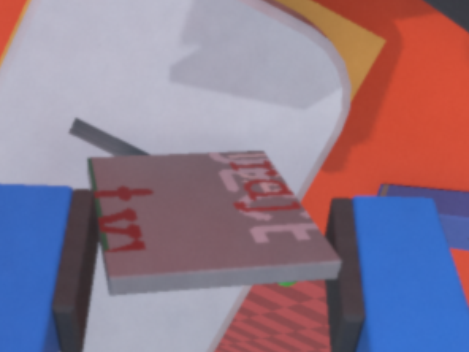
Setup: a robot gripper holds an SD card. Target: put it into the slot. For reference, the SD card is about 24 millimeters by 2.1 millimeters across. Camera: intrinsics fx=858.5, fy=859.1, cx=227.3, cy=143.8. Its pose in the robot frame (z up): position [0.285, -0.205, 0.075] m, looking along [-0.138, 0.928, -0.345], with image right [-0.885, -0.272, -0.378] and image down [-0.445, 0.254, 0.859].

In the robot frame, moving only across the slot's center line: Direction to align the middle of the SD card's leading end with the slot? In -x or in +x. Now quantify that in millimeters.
+x, 2.6 mm
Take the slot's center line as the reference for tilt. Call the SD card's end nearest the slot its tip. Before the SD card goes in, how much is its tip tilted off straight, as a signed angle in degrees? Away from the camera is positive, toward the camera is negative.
-3°
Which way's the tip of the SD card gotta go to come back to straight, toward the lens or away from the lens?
Away
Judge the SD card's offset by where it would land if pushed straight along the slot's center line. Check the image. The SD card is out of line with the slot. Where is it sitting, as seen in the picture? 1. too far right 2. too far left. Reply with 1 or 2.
1
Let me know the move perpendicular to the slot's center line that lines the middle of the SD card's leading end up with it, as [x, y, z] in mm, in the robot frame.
[2.6, 2.9, 4.3]
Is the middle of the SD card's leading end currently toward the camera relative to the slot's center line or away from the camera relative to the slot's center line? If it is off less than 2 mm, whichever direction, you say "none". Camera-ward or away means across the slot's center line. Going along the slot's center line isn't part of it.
toward
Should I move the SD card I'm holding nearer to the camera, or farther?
I should move it farther.
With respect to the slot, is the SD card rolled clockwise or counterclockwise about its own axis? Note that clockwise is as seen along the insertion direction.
counterclockwise
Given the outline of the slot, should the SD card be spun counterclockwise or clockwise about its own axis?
clockwise
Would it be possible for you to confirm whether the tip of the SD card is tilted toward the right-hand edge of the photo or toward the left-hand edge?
It is tilted toward the left-hand edge.
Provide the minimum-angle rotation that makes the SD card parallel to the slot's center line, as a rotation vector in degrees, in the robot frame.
[-1, 7, 11]
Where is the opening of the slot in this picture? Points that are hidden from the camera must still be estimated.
[147, 162]
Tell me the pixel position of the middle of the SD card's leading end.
[176, 160]
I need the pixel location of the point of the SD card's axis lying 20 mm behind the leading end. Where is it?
[205, 226]
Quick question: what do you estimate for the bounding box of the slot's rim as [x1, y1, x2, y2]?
[68, 117, 225, 206]
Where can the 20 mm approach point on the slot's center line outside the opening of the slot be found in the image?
[135, 209]
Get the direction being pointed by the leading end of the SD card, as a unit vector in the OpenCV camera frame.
[-0.22, -0.36, 0.91]
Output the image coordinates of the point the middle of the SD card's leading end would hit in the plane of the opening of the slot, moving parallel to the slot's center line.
[179, 140]
